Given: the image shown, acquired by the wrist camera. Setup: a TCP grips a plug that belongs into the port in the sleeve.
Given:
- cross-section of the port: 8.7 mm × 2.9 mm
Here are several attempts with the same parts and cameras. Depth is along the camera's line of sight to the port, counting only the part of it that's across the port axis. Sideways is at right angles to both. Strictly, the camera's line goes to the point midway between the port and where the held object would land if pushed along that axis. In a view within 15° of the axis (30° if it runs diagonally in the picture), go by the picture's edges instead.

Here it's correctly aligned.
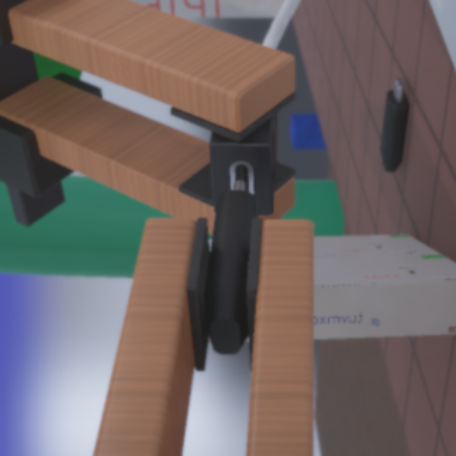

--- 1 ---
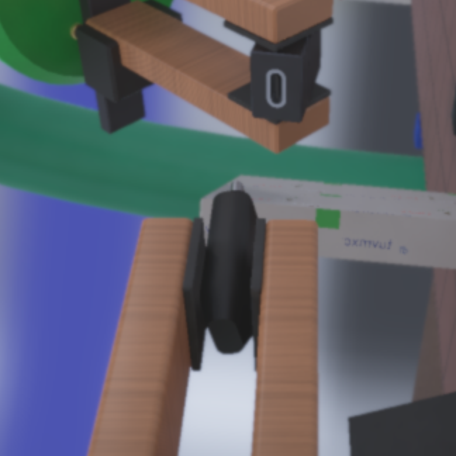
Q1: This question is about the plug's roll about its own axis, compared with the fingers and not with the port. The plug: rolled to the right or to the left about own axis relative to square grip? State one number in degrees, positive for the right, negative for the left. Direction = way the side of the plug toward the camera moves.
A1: -12.9

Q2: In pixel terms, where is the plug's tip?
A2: (240, 195)

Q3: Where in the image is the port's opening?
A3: (276, 88)

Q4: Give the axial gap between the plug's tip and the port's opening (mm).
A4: 43.0

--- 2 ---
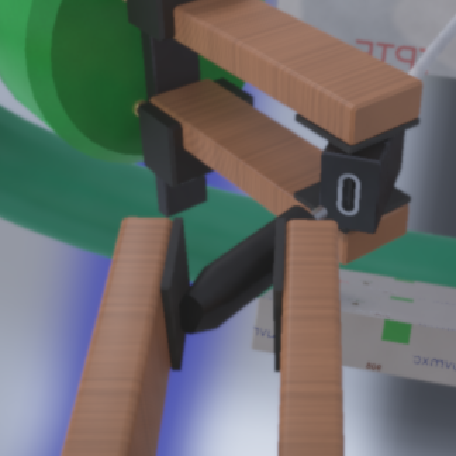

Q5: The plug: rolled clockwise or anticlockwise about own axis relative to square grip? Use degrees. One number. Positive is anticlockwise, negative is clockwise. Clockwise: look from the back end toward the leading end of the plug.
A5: -27.9

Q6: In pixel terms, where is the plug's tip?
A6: (316, 220)

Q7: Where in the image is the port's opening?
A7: (348, 194)

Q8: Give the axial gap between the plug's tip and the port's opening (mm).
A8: 10.7

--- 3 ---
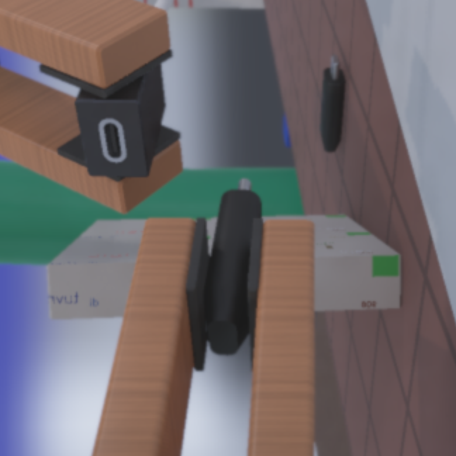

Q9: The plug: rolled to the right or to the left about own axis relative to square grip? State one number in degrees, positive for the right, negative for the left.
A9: 0.0

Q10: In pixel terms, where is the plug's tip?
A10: (245, 193)

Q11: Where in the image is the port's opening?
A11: (112, 140)

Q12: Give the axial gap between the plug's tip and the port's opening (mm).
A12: 4.7

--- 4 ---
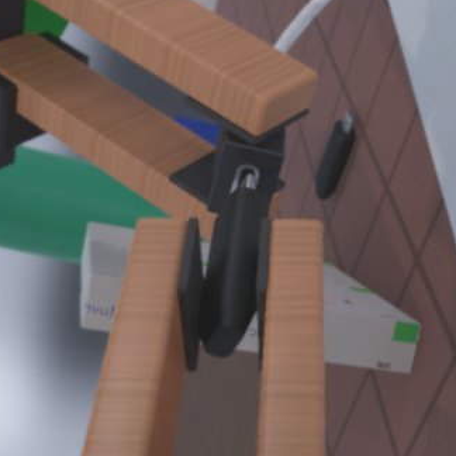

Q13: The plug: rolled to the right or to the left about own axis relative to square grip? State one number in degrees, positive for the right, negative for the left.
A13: +26.4

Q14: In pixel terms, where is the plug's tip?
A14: (245, 187)

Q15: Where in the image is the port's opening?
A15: (244, 184)

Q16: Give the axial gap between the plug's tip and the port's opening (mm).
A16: 3.4

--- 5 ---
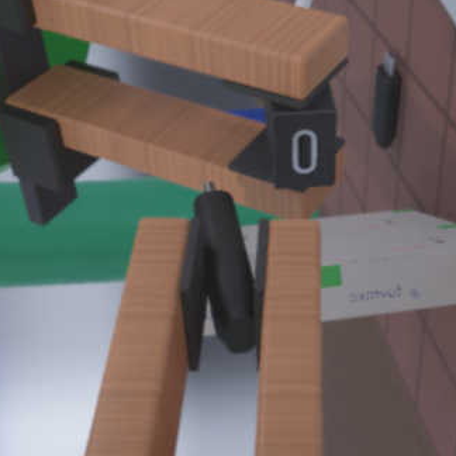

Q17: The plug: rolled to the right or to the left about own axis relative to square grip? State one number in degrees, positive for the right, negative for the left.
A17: 0.0

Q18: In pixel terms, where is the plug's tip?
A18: (209, 196)

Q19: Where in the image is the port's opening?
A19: (304, 151)

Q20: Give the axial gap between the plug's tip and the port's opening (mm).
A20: 1.2

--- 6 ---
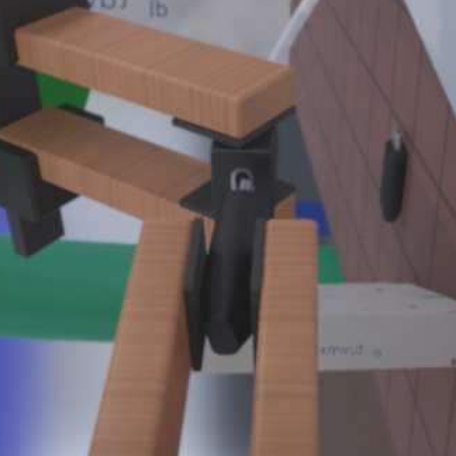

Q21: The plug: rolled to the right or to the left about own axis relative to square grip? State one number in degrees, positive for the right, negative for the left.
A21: -10.2

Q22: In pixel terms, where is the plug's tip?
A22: (248, 194)

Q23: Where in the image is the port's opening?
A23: (242, 189)

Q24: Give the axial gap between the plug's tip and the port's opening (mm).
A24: 4.2

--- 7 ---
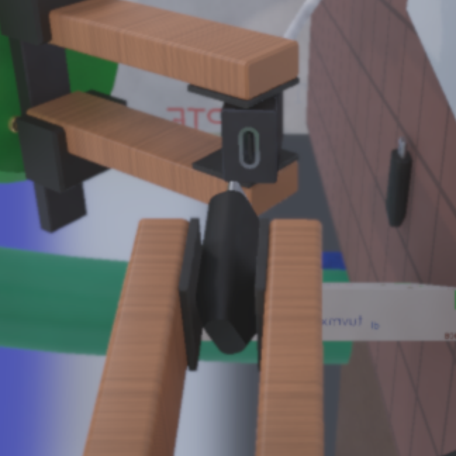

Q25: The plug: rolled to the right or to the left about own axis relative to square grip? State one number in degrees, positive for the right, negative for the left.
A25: -24.3

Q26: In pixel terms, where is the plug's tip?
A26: (240, 195)

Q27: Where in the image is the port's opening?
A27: (249, 148)

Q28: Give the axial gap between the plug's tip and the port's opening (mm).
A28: 26.6
